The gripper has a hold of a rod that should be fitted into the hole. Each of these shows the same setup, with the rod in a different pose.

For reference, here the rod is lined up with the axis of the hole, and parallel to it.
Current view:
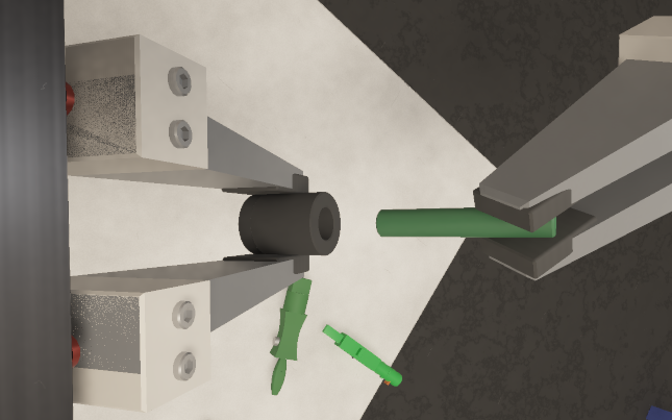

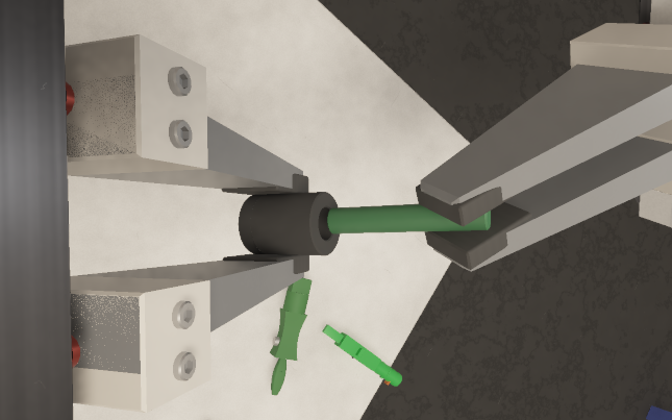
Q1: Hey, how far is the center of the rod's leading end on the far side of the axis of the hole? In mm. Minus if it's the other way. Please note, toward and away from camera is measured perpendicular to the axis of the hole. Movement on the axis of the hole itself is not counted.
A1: 1.4

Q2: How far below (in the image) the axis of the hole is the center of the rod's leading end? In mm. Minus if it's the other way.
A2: -0.8

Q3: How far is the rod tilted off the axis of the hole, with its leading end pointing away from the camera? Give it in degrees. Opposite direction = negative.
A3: -2
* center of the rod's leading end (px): (332, 220)

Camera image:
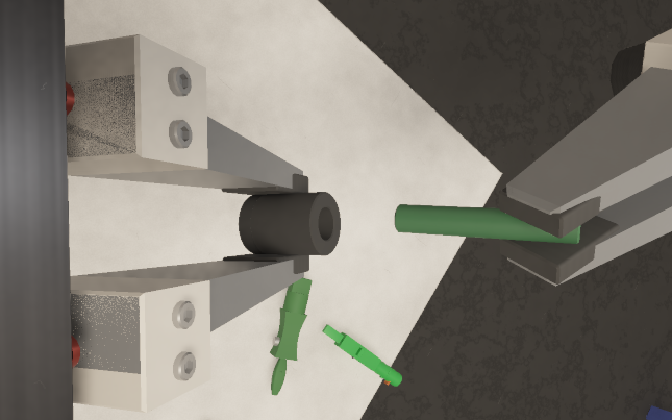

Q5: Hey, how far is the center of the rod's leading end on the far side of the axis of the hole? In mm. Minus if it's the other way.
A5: -0.7

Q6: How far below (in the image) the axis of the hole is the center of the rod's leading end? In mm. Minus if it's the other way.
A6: -1.3

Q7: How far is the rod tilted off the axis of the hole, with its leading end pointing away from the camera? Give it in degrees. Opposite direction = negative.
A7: -3
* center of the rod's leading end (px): (398, 218)
